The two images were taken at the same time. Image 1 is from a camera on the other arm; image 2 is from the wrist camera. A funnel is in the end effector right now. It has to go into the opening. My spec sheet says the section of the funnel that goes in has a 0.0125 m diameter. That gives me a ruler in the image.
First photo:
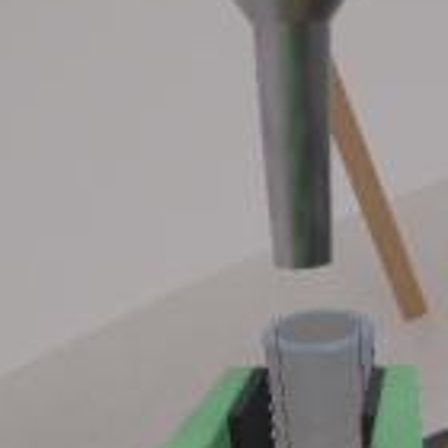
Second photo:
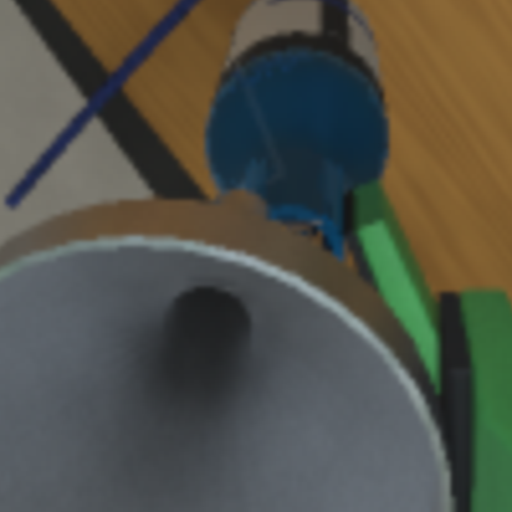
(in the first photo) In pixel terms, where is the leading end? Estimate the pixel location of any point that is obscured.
[303, 262]

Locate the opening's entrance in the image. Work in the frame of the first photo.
[317, 327]

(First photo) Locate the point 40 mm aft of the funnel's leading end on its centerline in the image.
[291, 22]

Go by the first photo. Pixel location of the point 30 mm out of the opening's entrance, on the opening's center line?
[306, 137]

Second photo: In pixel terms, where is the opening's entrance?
[289, 257]

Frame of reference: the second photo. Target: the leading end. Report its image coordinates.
[238, 221]

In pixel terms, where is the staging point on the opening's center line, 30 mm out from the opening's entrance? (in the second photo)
[284, 346]

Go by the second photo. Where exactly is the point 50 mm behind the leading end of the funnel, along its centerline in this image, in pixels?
[196, 366]

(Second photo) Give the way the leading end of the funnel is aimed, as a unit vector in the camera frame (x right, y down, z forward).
[-0.03, -0.46, 0.89]

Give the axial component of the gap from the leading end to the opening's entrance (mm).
7.4 mm

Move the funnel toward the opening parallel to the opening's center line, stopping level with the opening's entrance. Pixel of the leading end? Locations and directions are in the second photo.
[241, 203]

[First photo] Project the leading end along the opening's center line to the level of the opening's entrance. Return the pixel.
[306, 303]

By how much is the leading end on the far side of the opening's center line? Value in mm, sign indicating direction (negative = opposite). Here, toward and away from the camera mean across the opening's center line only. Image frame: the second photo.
-8.2

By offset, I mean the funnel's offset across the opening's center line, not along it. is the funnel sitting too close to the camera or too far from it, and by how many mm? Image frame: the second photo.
too close to the camera, 8.2 mm

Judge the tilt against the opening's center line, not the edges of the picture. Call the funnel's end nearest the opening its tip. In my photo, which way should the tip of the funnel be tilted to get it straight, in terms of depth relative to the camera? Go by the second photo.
Toward the camera

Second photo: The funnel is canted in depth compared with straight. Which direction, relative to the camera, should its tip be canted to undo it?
Toward the camera

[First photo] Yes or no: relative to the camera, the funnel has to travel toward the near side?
Yes

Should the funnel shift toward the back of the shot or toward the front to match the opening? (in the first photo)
Toward the front

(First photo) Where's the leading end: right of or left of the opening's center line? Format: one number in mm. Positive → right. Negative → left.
-1.5
